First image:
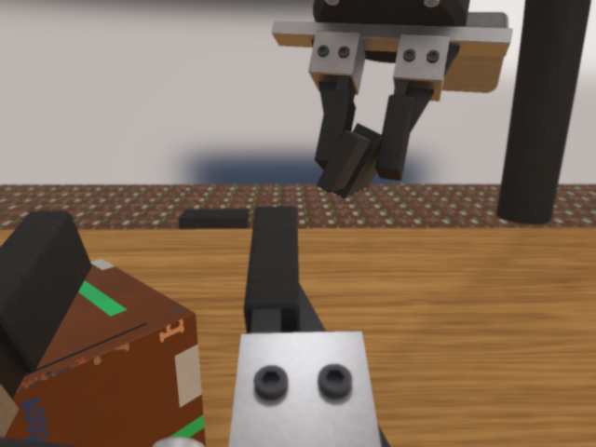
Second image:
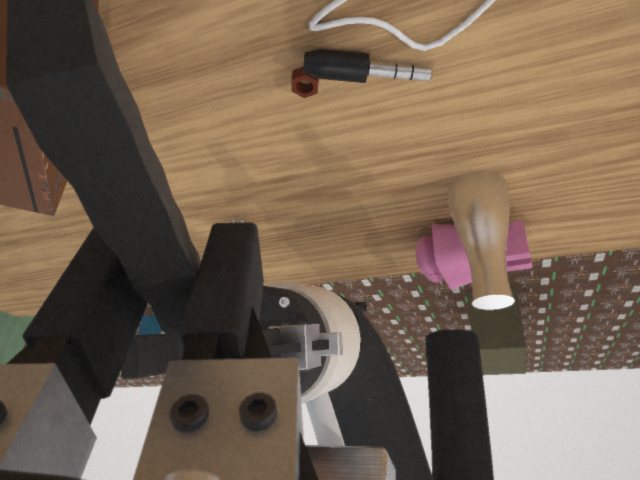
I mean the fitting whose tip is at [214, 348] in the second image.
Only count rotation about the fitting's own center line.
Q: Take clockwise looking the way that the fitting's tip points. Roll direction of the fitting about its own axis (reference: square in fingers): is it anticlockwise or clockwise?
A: anticlockwise

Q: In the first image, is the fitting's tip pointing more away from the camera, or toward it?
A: toward

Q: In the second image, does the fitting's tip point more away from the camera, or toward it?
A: away
